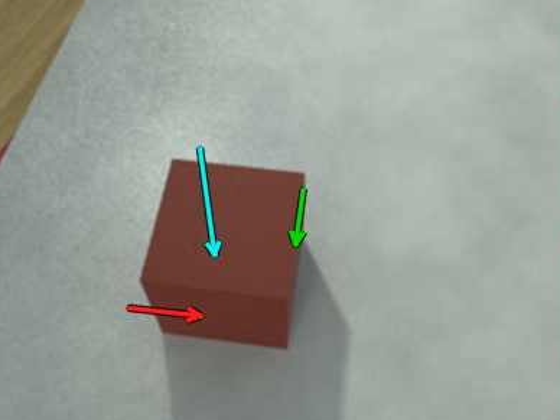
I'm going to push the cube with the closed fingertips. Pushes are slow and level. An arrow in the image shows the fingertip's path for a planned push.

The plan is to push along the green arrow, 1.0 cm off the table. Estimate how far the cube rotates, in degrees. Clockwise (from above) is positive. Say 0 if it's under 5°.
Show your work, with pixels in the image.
The push goes from [303, 189] to [295, 244].
In the image, it goes mostly down.
The center of mass is at [231, 256]. Projected to the push's height, it's at [233, 274].
The push's line passes right of the center of mass.
Pushing down, right of the center of mass, turns it clockwise.
Answer: 16
